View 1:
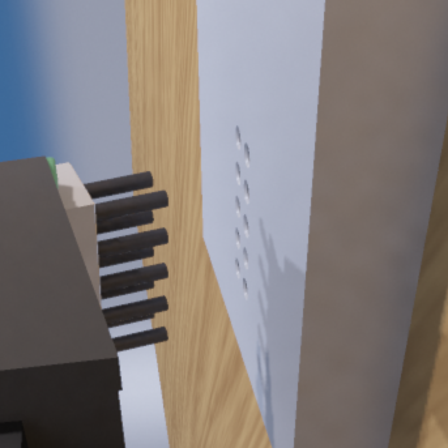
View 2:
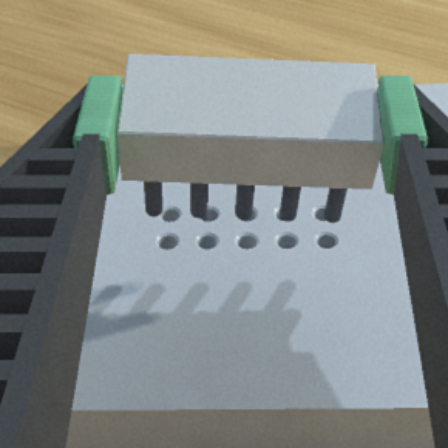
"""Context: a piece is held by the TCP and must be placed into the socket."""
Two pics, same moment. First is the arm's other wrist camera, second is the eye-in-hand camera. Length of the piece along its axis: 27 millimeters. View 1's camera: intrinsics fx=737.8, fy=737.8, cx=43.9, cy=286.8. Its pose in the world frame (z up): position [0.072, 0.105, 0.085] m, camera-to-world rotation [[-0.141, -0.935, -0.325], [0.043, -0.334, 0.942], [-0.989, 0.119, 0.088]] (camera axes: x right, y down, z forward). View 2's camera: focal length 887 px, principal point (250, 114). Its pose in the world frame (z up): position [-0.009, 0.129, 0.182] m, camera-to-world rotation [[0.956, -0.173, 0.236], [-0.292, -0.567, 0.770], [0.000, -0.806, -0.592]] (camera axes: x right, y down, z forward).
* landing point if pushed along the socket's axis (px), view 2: (244, 267)
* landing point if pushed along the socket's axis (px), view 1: (254, 247)
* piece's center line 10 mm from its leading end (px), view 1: (110, 269)
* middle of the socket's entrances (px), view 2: (246, 226)
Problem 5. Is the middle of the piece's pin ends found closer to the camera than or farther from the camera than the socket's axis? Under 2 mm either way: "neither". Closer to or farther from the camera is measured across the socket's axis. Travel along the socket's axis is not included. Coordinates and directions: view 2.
closer
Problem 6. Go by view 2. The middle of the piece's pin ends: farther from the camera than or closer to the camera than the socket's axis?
closer
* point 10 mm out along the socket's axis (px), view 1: (193, 222)
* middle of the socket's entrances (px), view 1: (241, 216)
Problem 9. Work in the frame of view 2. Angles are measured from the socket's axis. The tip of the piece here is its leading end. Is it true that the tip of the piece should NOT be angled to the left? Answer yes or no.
yes
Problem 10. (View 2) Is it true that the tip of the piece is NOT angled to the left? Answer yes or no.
no
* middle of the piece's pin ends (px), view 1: (158, 259)
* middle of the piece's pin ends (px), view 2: (243, 194)
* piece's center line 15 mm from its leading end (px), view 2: (247, 143)
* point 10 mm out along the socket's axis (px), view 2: (246, 189)
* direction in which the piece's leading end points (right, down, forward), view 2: [-0.05, 0.65, 0.76]
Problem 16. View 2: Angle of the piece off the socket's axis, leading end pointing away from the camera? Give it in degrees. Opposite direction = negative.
+13
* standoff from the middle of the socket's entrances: 18.8 mm
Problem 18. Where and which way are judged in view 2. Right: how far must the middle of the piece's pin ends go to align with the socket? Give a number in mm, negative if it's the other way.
+0.6
